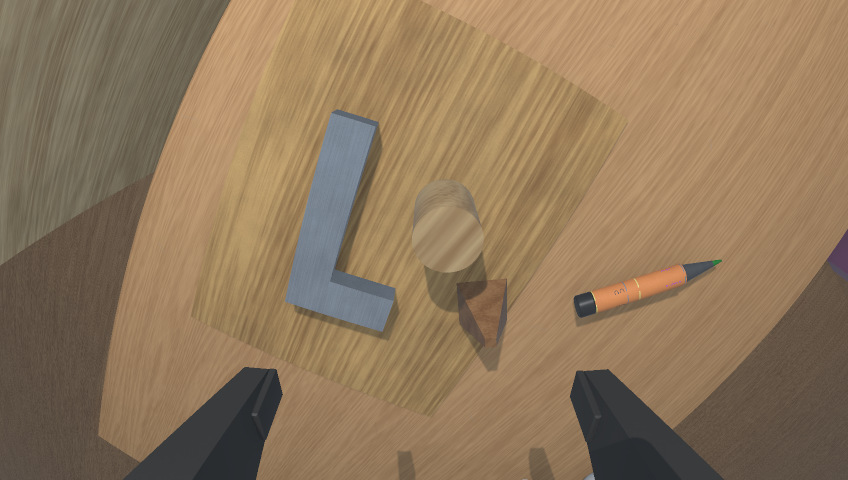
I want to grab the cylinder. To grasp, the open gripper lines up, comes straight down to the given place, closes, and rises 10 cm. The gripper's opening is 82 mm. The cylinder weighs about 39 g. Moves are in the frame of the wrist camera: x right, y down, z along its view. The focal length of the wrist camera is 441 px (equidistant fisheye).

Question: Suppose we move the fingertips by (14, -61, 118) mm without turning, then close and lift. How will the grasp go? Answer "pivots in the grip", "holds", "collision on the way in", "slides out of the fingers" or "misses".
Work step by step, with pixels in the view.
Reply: Open fingertips: (374, 199) and (527, 200)
Their height above the table: 51 mm
Way in: clear.
The fingers overlap it by 2 mm from their tips.
They meet a corner or a slope.
That's too steep for friction to hold.
Answer: slides out of the fingers

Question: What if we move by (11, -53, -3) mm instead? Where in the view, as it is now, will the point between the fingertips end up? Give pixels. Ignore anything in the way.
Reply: (470, 187)

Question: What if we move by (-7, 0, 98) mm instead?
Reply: (411, 321)

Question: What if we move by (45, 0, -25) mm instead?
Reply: (621, 412)
